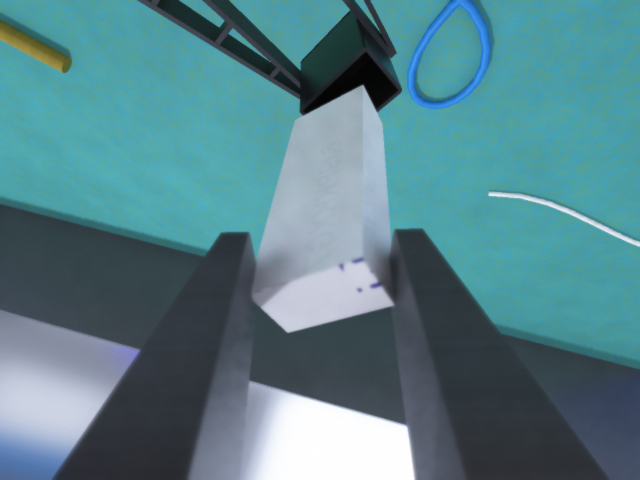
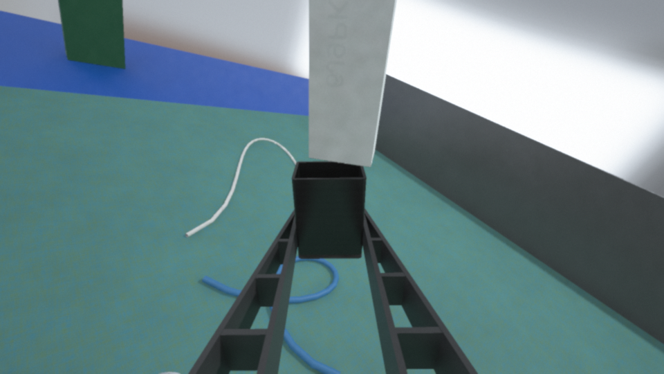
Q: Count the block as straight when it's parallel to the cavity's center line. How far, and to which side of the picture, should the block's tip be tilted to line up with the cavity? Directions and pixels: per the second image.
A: 3° to the right
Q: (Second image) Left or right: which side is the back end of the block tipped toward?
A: Right
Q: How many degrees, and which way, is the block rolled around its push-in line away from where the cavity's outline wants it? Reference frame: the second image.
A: 14° clockwise.
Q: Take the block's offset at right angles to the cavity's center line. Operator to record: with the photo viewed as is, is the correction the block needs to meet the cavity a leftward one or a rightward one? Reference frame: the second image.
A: Leftward
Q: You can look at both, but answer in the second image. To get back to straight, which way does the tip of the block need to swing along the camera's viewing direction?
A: Toward the camera
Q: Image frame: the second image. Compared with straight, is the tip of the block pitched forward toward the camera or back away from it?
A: The tip is pitched back away from the camera.
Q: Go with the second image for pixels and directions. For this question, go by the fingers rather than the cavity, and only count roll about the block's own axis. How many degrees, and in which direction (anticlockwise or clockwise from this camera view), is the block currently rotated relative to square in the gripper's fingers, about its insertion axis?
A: 29°, anticlockwise
